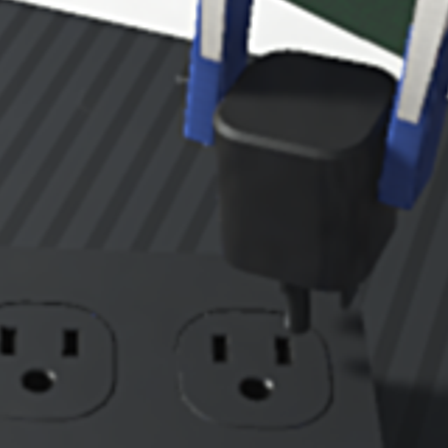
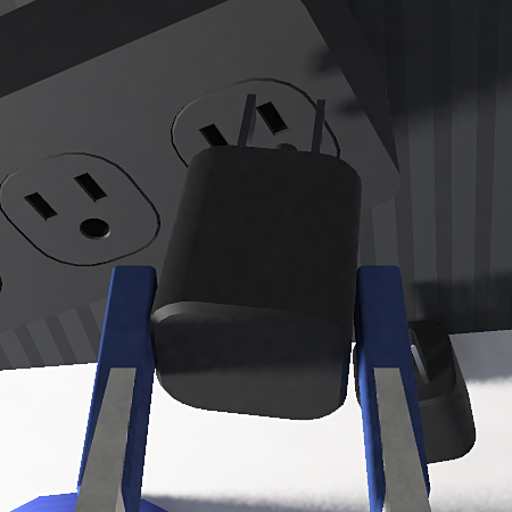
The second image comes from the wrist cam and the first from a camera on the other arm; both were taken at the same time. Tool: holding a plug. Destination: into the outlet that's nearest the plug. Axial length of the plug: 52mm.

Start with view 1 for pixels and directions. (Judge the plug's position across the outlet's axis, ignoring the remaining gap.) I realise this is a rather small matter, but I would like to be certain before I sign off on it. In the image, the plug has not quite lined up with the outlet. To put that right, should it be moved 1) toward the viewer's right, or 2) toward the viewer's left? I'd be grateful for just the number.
2
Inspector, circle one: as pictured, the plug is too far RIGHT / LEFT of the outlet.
Right
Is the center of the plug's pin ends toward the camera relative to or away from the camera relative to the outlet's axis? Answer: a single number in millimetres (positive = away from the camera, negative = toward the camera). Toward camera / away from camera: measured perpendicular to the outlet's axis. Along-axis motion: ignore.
+10
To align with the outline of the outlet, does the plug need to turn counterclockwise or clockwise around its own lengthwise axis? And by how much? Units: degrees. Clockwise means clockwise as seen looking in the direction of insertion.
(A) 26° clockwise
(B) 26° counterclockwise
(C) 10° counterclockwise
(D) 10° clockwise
B
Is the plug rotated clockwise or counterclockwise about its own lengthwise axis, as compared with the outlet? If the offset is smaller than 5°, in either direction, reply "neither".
clockwise
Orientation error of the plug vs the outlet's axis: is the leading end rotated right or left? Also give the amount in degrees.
8° right
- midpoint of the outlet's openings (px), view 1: (253, 367)
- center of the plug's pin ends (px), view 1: (309, 309)
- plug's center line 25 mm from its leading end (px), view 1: (308, 212)
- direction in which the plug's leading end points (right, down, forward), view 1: [0.12, 0.72, 0.68]
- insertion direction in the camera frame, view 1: [-0.02, 0.72, 0.70]
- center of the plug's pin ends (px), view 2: (286, 128)
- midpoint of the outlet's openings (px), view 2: (256, 146)
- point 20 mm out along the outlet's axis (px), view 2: (255, 218)
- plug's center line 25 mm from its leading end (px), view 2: (270, 230)
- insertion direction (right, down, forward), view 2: [0.00, -0.65, 0.76]
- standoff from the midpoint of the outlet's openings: 8 mm
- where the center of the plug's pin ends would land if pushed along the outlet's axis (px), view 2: (285, 99)
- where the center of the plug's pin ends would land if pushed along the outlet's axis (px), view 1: (304, 339)
